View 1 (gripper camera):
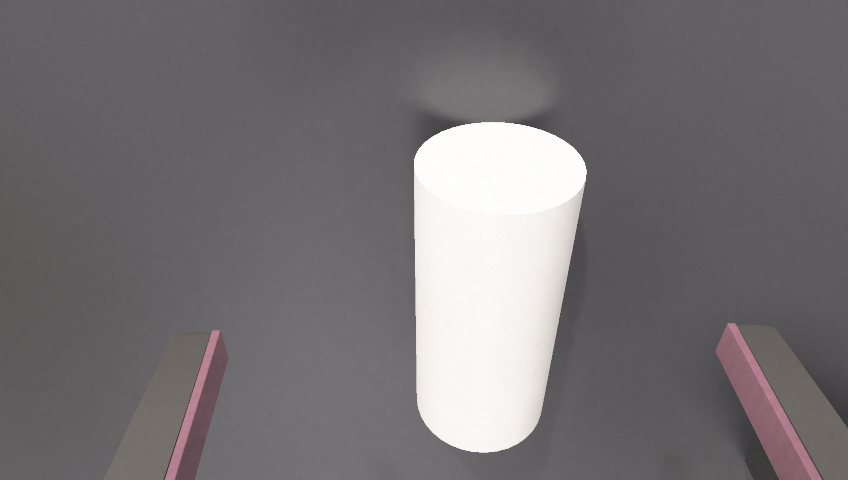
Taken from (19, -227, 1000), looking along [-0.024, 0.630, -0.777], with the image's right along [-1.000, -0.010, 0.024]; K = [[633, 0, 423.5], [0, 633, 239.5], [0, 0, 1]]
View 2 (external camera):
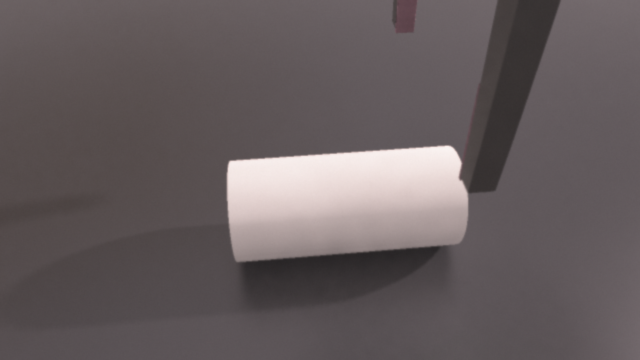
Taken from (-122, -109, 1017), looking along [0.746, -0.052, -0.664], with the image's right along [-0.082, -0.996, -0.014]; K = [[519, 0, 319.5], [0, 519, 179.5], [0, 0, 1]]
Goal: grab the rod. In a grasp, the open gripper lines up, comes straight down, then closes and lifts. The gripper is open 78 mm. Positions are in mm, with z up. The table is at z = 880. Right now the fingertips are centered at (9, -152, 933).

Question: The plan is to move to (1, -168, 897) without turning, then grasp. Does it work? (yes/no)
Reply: no

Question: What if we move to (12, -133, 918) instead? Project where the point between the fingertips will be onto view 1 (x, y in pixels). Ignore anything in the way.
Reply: (443, 350)

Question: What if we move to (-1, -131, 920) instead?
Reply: (510, 364)

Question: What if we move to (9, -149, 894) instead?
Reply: (457, 209)

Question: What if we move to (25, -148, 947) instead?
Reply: (368, 432)
